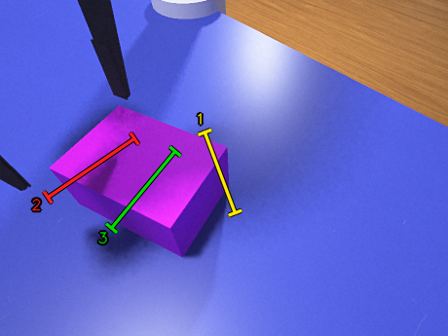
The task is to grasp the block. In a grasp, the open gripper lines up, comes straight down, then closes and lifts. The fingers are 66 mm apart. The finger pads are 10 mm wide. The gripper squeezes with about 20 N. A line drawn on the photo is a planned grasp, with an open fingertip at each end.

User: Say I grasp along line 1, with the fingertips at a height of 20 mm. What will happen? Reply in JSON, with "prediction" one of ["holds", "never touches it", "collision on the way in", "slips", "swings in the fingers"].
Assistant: {"prediction": "slips"}
